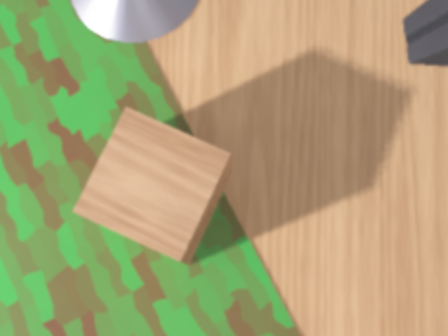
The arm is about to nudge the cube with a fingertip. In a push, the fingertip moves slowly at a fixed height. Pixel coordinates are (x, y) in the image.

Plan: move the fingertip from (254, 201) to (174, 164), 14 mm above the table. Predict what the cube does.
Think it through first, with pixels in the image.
In the image, it goes mostly left.
The center of mass is at (159, 190). Projected to the push's height, it's at (162, 194).
The push's line passes above the center of mass.
Pushing left, above the center of mass, turns it counterclockwise.
Answer: It slides, and turns counterclockwise by about 40° (seen from above).
